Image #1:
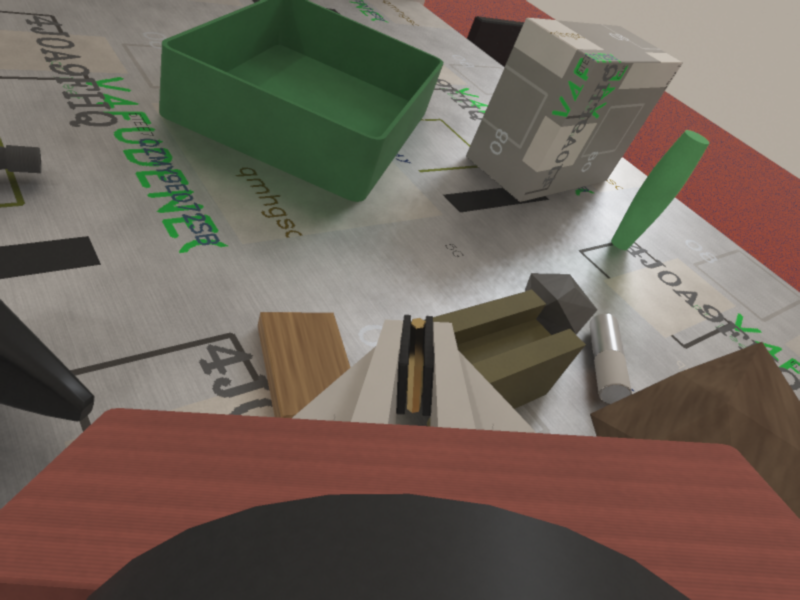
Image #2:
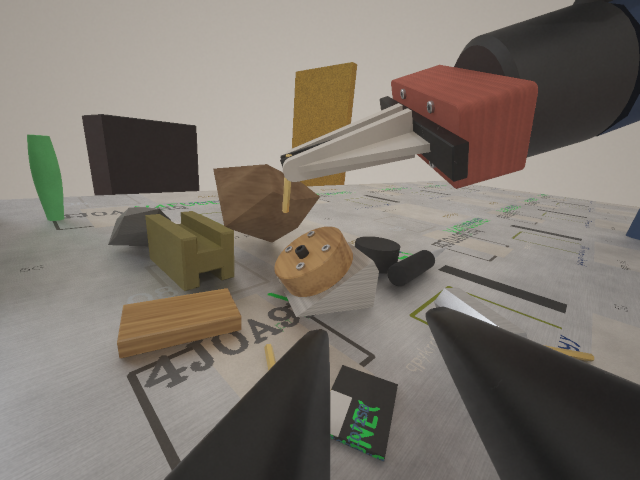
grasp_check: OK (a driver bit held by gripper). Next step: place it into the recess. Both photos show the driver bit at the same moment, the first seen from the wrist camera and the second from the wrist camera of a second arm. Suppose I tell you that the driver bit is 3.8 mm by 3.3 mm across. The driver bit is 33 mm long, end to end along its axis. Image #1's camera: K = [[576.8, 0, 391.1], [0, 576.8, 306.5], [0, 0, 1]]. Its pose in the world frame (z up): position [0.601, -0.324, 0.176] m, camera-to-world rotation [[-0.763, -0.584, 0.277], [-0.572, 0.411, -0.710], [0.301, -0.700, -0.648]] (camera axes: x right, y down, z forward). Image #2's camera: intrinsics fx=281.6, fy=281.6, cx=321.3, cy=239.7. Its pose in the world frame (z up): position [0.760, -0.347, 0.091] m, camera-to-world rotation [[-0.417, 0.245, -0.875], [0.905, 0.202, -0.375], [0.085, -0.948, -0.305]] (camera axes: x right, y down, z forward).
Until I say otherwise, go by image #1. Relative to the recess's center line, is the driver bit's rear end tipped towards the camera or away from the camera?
towards
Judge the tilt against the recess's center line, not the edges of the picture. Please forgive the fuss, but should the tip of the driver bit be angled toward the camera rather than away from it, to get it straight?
Yes
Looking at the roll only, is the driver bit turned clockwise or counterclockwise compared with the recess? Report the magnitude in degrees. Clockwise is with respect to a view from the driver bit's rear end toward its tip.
Can't tell exactly from this view: probably between 25° clockwise and 8° counterclockwise. I'd look again from closer, or from another side.
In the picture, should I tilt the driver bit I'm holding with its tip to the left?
Yes
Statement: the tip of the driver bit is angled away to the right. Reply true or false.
true
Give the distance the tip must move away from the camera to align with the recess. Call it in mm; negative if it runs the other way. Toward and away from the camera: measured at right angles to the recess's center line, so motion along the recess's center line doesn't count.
5.1
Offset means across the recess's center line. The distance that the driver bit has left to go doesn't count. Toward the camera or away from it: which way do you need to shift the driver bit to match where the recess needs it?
Away
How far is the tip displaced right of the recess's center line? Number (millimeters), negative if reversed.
0.6
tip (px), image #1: (413, 408)
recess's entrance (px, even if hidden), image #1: (397, 484)
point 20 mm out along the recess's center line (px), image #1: (409, 418)
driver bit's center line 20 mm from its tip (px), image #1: (416, 358)
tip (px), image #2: (285, 211)
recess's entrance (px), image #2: (299, 248)
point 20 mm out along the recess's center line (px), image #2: (282, 222)
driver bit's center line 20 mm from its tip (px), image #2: (287, 178)
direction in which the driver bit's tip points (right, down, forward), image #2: [-0.13, 0.81, 0.57]
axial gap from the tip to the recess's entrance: 24.8 mm
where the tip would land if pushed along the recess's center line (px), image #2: (306, 244)
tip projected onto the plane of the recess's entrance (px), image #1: (398, 492)
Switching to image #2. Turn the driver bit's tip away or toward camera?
toward
